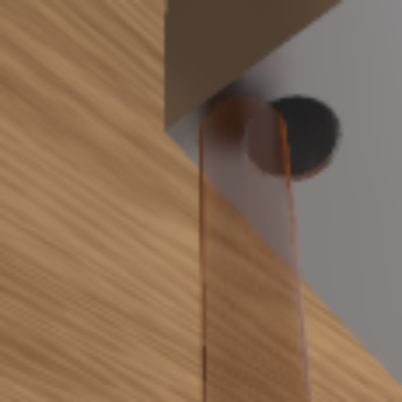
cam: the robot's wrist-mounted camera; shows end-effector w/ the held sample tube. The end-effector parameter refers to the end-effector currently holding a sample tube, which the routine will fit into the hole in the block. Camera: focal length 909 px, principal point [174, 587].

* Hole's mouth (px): [291, 141]
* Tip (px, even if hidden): [241, 134]
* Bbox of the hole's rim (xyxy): [245, 98, 337, 179]
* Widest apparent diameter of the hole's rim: 94 px
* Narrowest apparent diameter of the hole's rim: 79 px
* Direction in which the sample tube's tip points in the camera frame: [0.01, -0.85, 0.52]
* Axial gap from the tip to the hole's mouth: 1.7 mm
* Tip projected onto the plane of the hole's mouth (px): [241, 126]
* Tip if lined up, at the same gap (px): [291, 149]
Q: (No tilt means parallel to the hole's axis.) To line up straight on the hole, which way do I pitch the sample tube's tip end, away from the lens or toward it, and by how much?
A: Toward the lens, 5.6°
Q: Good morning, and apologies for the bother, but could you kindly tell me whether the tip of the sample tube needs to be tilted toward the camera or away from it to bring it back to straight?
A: Toward
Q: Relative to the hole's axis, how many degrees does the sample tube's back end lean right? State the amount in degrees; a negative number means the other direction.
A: 0.5
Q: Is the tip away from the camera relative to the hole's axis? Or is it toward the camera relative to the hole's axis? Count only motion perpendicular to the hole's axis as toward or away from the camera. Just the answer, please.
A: Toward
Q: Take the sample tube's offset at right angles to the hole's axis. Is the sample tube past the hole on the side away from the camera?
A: No
